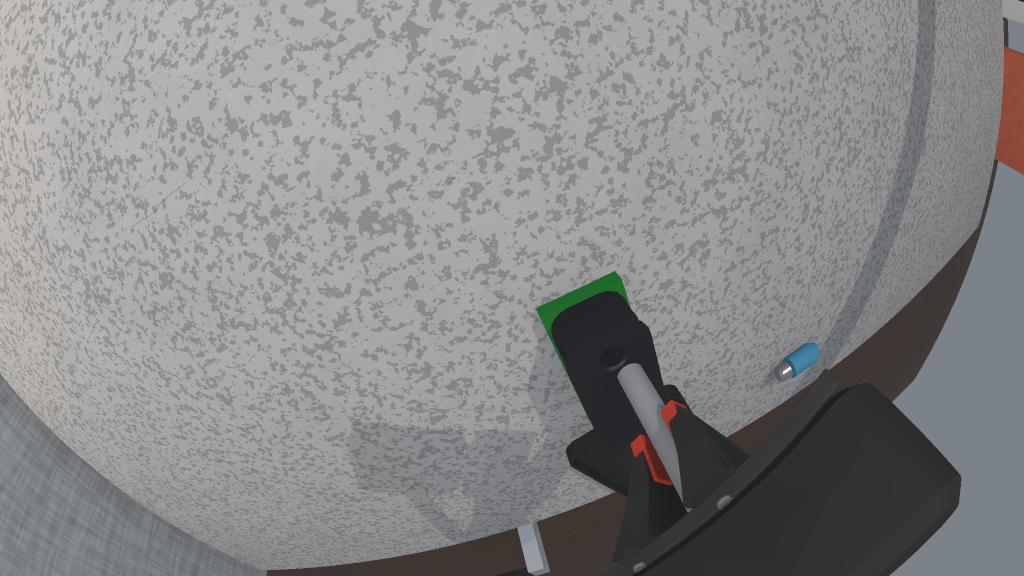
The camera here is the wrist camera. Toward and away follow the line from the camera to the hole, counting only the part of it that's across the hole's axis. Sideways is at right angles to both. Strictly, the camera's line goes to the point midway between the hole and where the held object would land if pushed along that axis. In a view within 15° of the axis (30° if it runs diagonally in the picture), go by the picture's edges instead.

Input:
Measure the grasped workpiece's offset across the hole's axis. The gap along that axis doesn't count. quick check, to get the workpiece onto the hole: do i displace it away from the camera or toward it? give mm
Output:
toward the camera, 5.2 mm
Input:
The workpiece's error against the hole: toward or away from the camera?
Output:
Away
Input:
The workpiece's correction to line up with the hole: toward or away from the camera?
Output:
Toward
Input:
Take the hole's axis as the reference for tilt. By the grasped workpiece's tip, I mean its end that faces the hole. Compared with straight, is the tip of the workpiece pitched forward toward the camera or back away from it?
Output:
The tip is pitched forward toward the camera.
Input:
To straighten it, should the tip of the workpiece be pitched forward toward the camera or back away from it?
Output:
The tip should be pitched back away from the camera.
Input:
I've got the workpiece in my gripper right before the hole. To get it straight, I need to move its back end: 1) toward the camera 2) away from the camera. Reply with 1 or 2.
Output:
1
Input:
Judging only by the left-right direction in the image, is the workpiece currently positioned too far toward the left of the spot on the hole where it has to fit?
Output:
No
